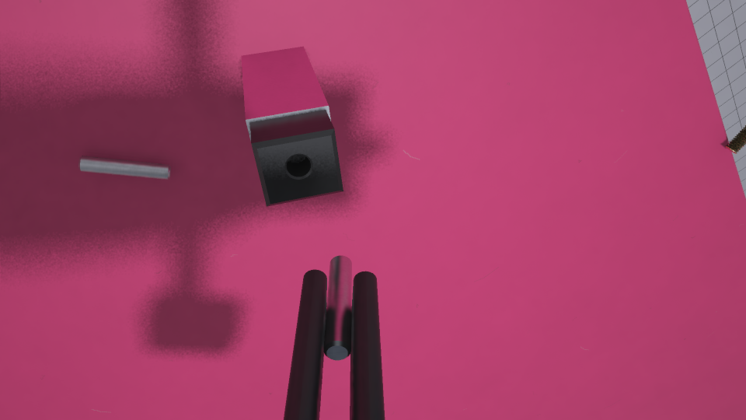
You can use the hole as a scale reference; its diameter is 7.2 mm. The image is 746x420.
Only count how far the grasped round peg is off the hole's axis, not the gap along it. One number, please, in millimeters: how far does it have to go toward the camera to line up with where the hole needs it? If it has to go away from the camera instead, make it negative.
+29.1 mm
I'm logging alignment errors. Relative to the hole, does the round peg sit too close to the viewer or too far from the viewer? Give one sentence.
It sits too far from the viewer.
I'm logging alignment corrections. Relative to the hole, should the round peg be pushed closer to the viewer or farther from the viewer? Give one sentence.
It should be pushed closer to the viewer.
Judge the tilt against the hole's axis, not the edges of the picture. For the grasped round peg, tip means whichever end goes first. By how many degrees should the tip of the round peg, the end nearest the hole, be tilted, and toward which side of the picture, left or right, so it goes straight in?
11° to the left
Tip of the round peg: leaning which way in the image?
Right
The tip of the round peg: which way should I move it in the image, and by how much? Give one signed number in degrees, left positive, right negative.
11°
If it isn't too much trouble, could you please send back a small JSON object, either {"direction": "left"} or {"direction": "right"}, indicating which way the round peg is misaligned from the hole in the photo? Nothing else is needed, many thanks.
{"direction": "right"}
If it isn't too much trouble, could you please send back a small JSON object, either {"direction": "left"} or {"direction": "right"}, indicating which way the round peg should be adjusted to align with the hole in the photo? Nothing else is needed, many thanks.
{"direction": "left"}
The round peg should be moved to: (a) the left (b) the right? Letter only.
a
